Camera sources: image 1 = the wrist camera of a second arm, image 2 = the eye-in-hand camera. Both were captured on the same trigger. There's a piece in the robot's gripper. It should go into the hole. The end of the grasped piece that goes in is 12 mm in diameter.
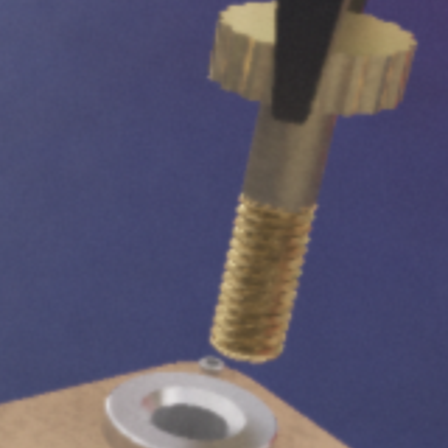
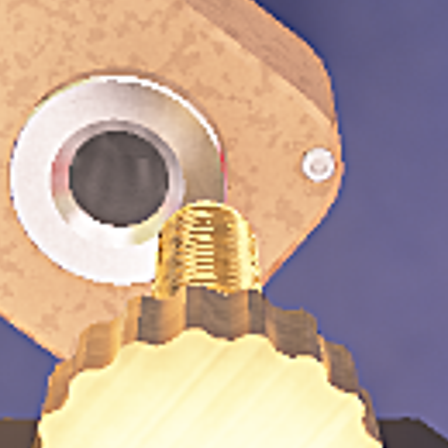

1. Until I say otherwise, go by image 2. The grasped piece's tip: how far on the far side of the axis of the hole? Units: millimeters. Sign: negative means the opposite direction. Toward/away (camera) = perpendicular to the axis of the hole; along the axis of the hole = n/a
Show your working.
Image 2: tip at [206, 246], hole at [116, 184]
Image 1: tip at [245, 347], hole at [192, 413]
Let g be the gap along the axis, d the offset away from image 2's camera, and s the offset to the right in image 2
s ≈ 12.5 mm
In image 2 it looks 3.0 mm out along the axis: 0.35 g + 0.93 d - 0.11 s = 3.0
In image 1 it looks 12.3 mm out along the axis: 0.87 g - 0.19 d + 0.46 s = 12.3
Solving: g = 7.9 mm, d = 1.7 mm
Final answer: 1.7
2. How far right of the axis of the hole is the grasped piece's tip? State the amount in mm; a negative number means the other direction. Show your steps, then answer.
Tip at [206, 246], hole at [116, 184]
Gap along the axis ≈ 7.9 mm
Pushed straight in, it lands at [210, 222]
Its miss has a component of 100.4 px right
Scale that way ≈ 8.04 px/mm
Offset = 100.4 / 8.04 = 12.5 mm
Final answer: 12.5
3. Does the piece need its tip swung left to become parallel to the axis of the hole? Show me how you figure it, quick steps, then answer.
Tip at [206, 246]
30 mm back along its center line: [206, 360]
If it were straight, that would be at [189, 360]
The difference has a component of 16.5 px right
At about 10.35 px/mm, that's 16.5 / 10.35 = 1.6 mm
Its rear end leans asin(1.6 / 30) = 3° that way, so its tip points left
Final answer: No
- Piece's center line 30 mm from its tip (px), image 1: [283, 175]
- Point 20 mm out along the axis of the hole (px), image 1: [214, 304]
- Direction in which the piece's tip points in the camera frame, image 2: [0.00, -0.29, 0.96]
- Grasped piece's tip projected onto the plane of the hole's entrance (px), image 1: [236, 388]
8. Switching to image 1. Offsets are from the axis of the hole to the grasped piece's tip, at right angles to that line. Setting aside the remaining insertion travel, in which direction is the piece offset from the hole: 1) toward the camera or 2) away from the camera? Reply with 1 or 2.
2
